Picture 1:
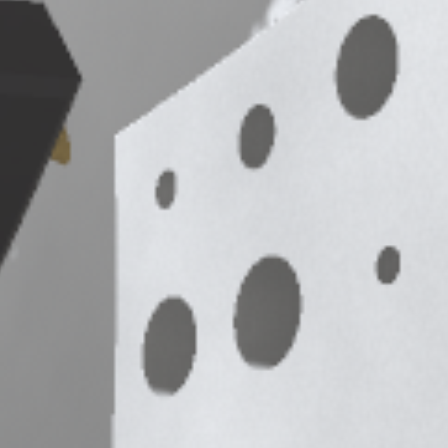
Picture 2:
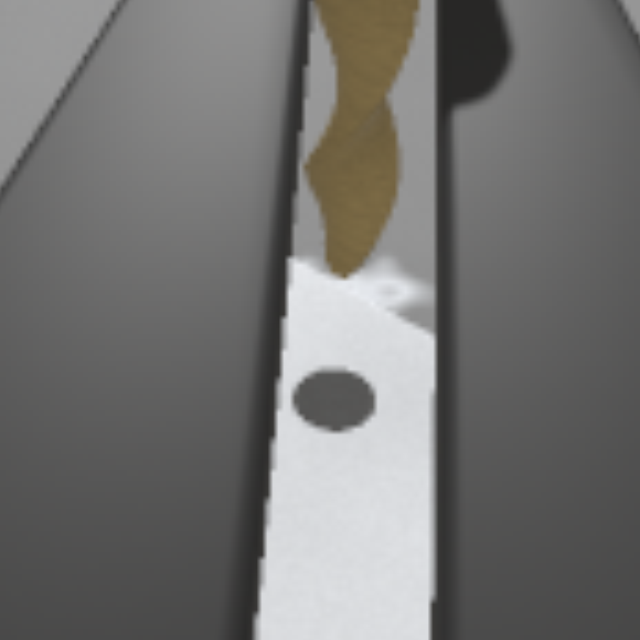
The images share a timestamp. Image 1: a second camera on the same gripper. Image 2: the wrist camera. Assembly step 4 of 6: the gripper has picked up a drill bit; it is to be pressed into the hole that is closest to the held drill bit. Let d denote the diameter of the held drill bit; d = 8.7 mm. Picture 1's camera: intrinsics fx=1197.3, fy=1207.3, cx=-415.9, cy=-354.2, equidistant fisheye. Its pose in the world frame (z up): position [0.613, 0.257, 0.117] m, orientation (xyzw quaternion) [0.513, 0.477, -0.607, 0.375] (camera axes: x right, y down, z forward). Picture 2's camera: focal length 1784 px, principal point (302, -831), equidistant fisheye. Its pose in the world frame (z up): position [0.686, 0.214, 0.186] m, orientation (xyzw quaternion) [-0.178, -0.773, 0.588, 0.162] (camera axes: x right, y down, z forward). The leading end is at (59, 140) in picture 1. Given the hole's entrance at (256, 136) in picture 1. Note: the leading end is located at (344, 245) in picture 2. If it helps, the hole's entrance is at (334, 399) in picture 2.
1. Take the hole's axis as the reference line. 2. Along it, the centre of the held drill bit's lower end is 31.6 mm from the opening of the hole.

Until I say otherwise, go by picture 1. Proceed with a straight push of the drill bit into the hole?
Not yet. Move the drill bit 2.4 mm up in the image and 2.6 mm farther from the camera. Then push it straight in.
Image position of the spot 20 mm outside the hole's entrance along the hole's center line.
(132, 127)
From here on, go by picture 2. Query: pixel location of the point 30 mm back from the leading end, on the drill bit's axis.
(364, 25)
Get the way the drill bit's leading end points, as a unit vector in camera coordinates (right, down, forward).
[-0.04, 0.96, 0.26]
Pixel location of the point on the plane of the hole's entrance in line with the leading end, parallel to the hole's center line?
(328, 424)
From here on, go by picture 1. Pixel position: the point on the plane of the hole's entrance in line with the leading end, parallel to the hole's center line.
(264, 155)
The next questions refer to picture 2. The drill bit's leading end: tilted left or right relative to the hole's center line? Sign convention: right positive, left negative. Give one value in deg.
0
